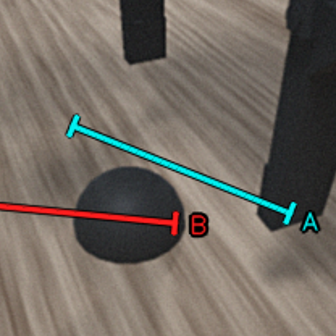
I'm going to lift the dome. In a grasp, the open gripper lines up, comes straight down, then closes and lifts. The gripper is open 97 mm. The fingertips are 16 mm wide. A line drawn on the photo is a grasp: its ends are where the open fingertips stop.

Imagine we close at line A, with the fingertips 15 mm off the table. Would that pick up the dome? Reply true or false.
false
